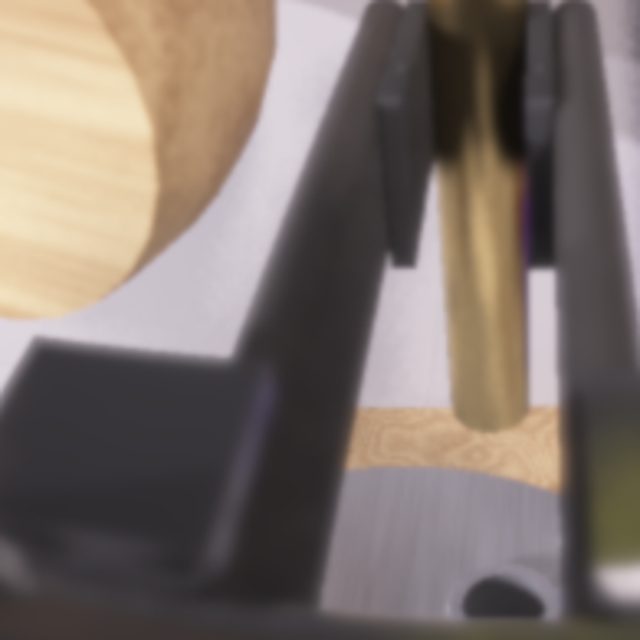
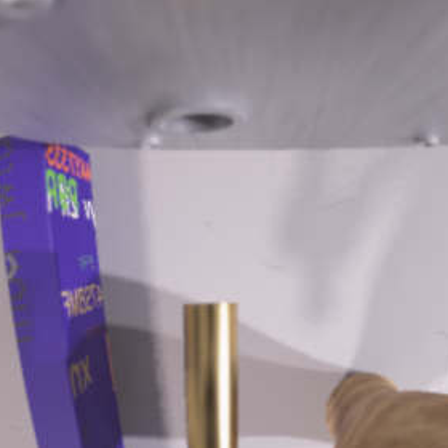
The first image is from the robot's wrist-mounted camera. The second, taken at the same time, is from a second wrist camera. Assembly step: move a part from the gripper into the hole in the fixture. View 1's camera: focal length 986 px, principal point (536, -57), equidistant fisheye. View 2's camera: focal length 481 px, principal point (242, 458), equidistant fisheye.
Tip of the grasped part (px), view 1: (490, 404)
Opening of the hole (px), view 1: (504, 604)
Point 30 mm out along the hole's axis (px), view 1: (487, 472)
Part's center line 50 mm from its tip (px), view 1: (479, 82)
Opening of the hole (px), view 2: (197, 124)
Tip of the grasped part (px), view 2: (210, 302)
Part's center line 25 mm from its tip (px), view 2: (212, 425)
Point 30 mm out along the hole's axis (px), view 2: (207, 288)
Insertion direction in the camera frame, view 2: [-0.05, -0.91, -0.41]
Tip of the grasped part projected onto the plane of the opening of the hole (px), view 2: (200, 137)
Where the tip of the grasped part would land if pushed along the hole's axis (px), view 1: (508, 556)

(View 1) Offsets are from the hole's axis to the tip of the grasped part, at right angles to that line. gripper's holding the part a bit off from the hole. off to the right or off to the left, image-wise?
to the right

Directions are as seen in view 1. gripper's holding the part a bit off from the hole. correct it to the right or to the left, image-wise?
to the left

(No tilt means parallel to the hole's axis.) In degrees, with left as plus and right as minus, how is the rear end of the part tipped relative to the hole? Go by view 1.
-3°

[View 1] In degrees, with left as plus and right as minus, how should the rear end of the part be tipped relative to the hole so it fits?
+3°

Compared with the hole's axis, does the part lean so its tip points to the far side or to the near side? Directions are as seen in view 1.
Far side

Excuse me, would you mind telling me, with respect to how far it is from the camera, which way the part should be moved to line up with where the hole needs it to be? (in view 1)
Nearer the camera

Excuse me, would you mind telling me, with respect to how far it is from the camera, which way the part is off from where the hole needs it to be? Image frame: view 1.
Too far from the camera
